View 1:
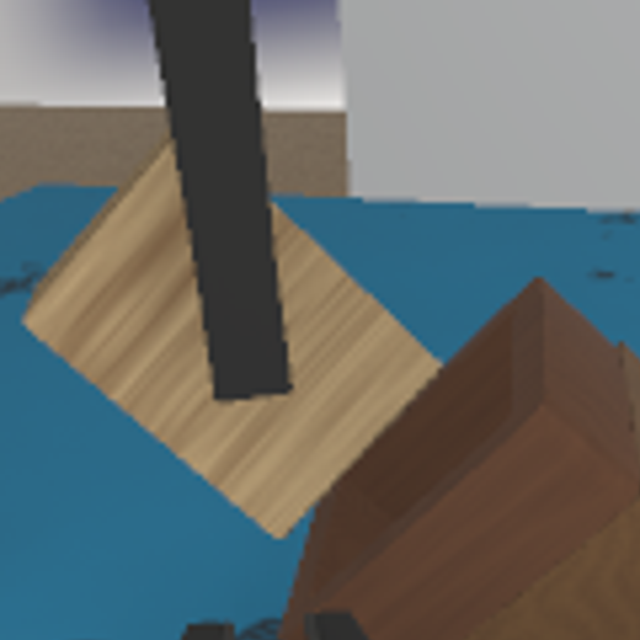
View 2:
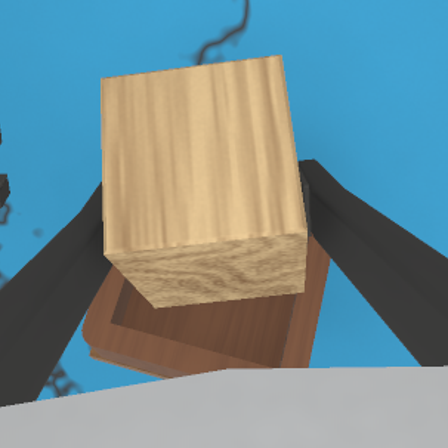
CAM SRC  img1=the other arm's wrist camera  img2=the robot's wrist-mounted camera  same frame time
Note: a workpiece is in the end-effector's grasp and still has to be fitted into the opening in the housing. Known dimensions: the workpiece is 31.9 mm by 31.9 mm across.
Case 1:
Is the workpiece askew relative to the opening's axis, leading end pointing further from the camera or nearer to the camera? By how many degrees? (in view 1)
5° further
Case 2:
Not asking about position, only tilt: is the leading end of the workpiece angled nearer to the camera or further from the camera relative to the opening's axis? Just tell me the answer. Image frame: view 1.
further
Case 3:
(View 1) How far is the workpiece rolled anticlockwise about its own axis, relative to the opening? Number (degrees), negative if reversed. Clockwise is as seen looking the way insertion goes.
20
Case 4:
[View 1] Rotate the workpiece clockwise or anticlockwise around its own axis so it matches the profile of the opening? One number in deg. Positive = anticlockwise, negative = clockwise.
-20
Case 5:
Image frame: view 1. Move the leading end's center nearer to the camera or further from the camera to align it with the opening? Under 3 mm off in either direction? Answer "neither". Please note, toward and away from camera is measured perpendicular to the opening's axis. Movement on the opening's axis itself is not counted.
neither
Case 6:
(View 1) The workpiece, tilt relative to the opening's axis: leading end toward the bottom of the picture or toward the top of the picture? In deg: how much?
1° down
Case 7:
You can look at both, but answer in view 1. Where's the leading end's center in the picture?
(341, 429)
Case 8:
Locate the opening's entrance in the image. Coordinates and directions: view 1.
(414, 450)
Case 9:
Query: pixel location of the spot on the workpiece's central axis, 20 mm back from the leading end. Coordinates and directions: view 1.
(239, 337)
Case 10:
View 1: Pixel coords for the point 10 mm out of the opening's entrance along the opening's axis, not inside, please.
(363, 405)
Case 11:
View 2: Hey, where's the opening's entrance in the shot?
(216, 263)
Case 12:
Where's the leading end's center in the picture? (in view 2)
(222, 229)
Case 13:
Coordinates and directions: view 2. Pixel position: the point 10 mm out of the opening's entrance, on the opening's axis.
(215, 249)
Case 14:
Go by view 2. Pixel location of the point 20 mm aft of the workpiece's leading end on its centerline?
(212, 199)
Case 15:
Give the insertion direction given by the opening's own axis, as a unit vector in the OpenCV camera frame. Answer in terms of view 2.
[0.03, 0.43, 0.90]
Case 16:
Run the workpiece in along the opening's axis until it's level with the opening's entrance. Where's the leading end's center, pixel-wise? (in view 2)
(223, 243)
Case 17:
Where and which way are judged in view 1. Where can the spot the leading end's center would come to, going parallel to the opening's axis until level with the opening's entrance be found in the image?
(390, 472)
